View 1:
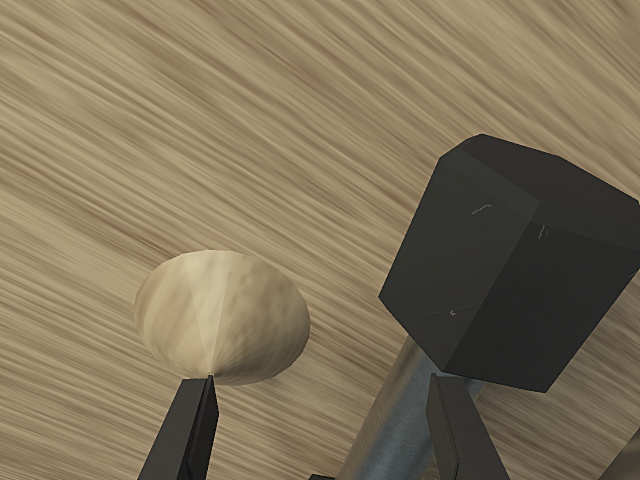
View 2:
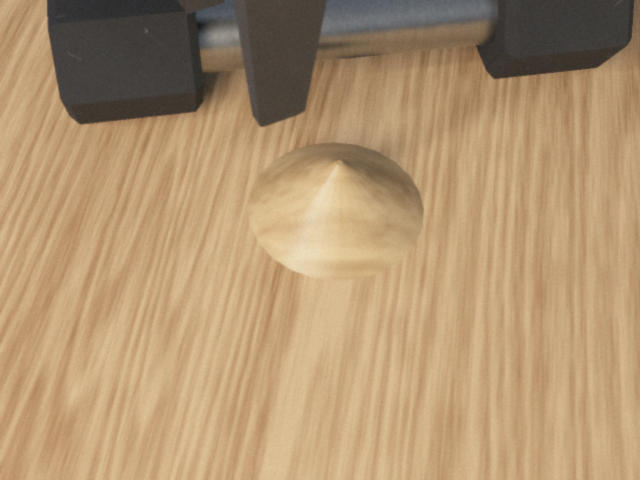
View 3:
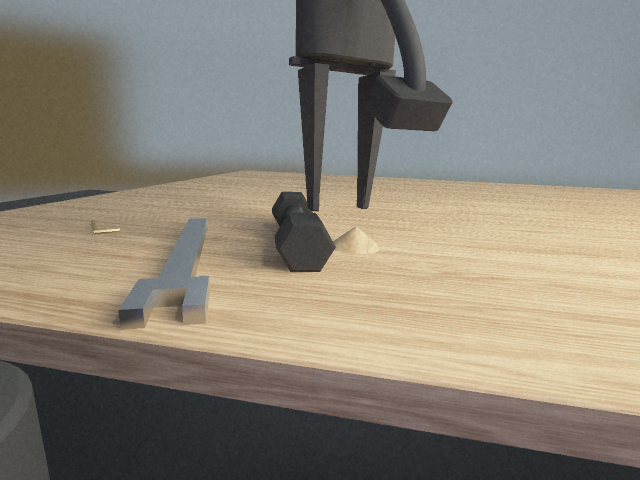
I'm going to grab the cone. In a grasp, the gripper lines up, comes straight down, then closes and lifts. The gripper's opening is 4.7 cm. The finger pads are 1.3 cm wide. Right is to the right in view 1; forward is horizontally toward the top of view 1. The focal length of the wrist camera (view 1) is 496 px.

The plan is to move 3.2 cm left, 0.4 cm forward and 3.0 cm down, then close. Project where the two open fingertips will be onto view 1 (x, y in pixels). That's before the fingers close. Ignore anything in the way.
(114, 296) and (288, 294)

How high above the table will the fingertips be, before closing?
1.4 cm

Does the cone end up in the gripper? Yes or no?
No

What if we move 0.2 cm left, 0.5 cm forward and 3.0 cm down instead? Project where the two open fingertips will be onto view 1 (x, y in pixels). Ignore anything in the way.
(227, 293) and (402, 291)

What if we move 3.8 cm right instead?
(386, 394) and (598, 392)
